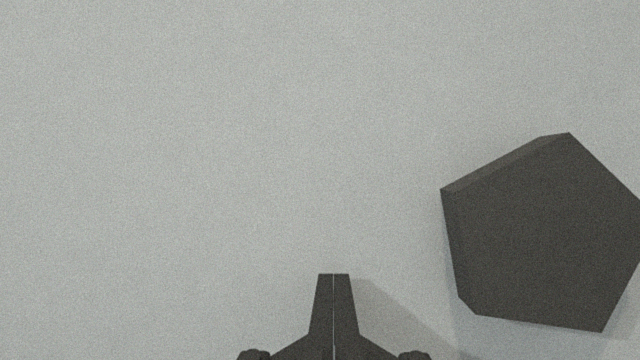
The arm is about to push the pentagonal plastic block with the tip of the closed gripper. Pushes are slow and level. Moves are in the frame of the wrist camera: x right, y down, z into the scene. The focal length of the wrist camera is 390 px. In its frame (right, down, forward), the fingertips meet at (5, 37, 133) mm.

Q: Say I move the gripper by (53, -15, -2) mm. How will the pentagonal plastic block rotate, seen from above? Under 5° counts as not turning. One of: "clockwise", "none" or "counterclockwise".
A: none
